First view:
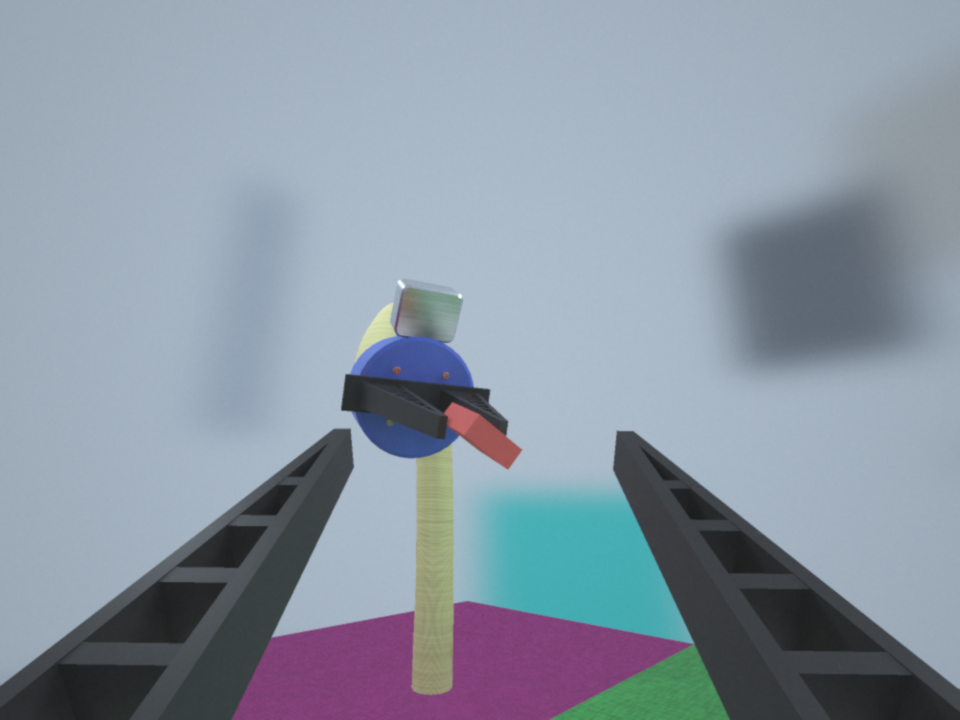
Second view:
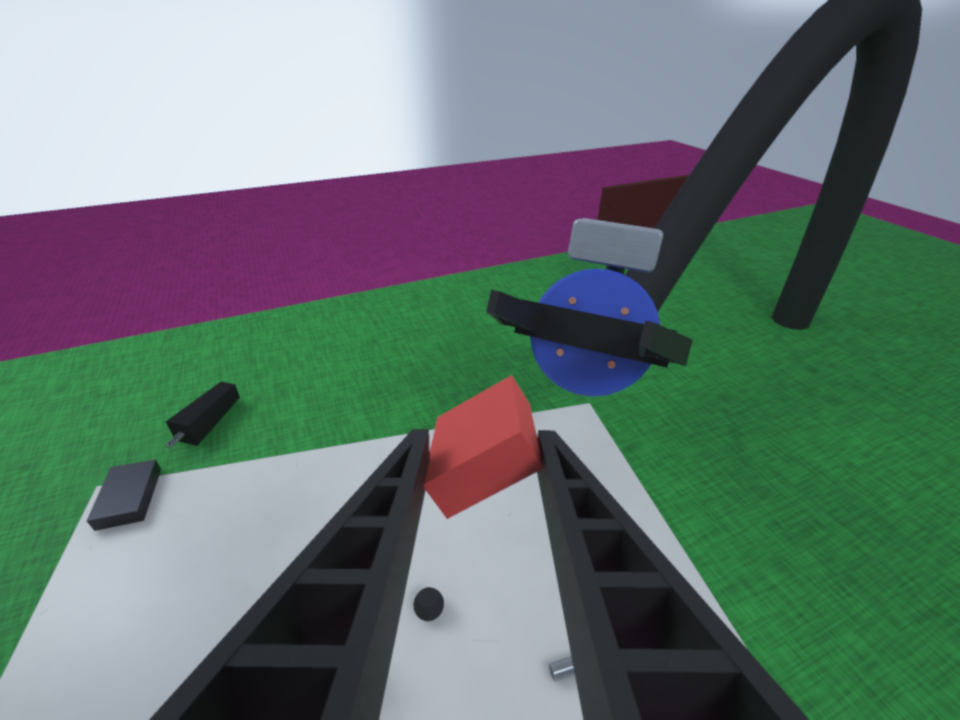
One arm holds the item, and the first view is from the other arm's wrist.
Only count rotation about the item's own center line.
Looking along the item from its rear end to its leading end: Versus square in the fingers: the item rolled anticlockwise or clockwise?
Anticlockwise

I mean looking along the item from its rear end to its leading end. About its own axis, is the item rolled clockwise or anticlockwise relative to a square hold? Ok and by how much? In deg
32° anticlockwise
